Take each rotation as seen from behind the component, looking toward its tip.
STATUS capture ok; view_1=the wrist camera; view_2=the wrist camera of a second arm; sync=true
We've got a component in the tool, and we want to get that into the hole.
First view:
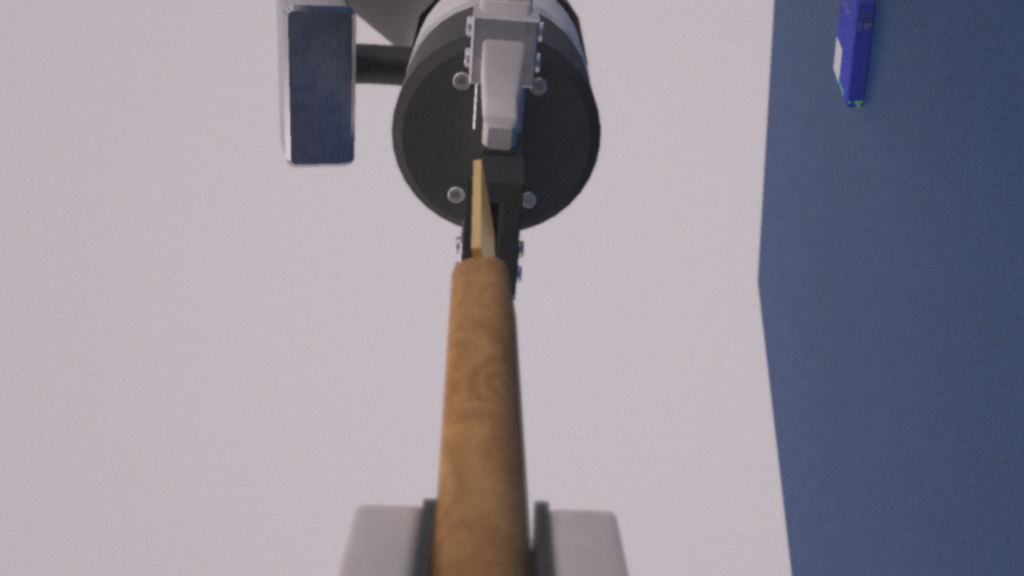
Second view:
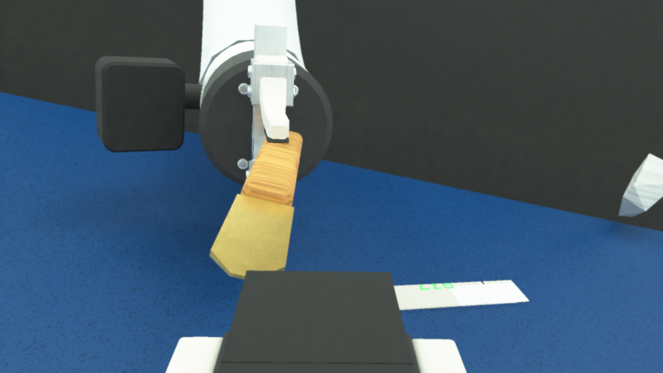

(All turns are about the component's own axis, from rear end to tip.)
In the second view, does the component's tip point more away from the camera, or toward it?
Toward

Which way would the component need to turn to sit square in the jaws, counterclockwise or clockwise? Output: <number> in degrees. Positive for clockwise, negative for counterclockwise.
10.8

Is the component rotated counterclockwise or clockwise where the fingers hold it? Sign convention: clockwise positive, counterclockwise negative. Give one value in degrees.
-10.8
